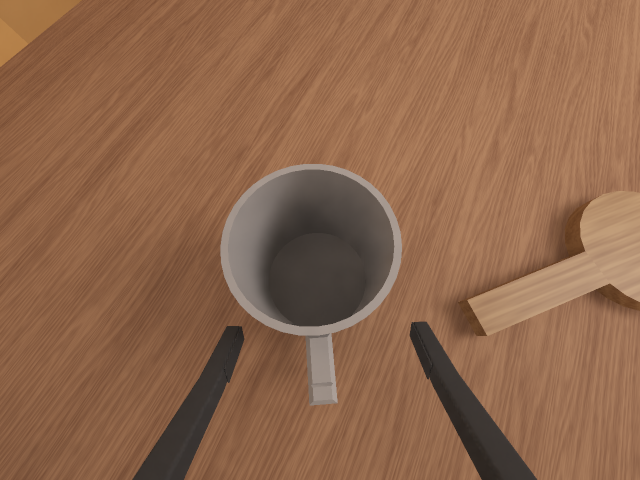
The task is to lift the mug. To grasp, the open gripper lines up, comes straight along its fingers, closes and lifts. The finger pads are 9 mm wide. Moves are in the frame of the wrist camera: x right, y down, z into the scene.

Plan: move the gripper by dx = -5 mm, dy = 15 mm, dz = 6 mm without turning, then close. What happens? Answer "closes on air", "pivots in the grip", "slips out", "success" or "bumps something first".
success

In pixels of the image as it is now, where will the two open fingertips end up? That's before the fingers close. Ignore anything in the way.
[237, 355] and [398, 352]

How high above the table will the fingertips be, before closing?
52 mm
